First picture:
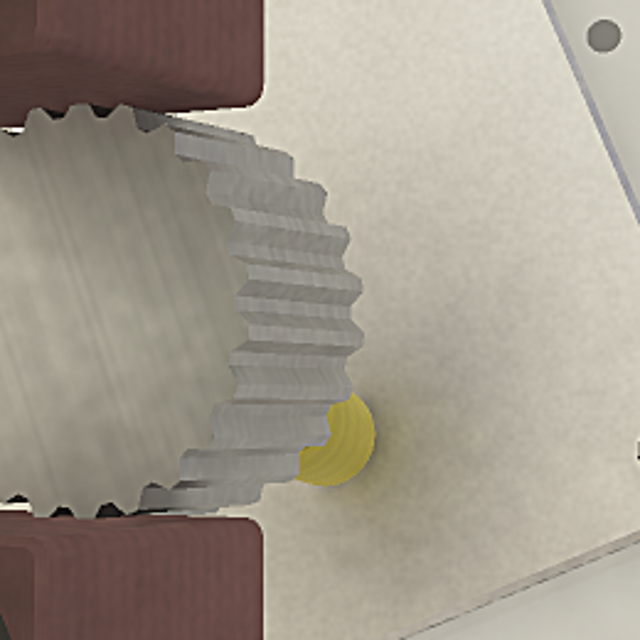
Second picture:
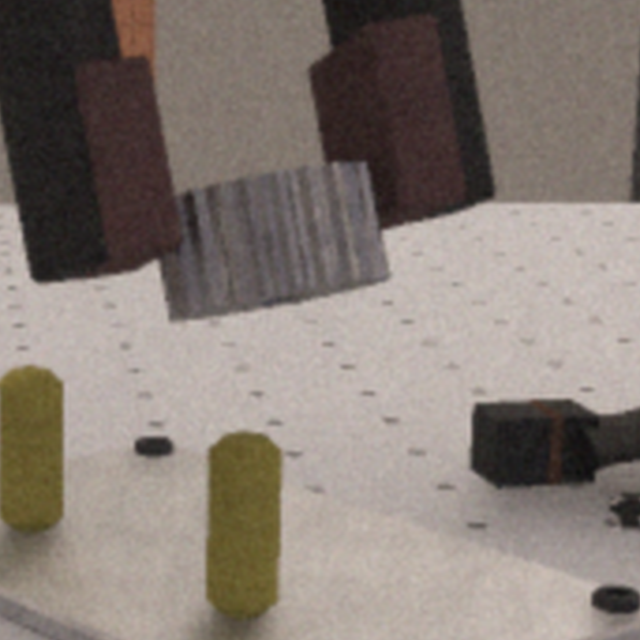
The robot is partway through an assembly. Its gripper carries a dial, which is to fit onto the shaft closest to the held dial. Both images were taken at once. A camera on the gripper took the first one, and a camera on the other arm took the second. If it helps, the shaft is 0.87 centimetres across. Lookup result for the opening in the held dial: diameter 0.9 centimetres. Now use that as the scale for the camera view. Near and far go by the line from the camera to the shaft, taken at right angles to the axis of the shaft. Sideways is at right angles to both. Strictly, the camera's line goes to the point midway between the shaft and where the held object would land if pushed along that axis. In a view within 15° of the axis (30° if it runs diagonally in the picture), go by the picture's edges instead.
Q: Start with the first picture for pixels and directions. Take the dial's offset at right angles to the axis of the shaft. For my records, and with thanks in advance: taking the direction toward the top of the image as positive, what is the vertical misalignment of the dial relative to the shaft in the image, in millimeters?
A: +3 mm
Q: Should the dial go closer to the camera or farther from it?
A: Closer
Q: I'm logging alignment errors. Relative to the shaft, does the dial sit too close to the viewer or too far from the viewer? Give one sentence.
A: It sits too far from the viewer.
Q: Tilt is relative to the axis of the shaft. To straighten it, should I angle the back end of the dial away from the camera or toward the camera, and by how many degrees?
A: Toward the camera, 13 degrees
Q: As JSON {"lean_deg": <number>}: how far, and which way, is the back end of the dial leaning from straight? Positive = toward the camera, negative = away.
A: {"lean_deg": -13}
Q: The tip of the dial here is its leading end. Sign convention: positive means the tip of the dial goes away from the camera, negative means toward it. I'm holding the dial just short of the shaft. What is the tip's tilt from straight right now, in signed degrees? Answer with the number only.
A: -13
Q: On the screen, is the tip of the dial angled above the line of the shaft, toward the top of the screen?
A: Yes
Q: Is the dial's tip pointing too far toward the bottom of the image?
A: No
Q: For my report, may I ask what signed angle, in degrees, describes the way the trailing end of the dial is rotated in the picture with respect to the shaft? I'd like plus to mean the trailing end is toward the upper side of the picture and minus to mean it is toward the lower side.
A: -14°
